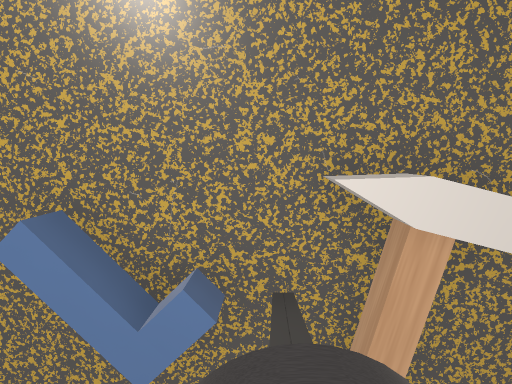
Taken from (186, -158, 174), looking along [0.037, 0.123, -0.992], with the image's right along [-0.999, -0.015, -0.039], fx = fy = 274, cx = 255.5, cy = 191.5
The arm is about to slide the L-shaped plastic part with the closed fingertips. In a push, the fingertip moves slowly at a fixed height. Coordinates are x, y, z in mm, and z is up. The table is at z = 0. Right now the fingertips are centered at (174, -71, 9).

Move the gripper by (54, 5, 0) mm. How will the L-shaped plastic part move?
It slides along with almost no turn.
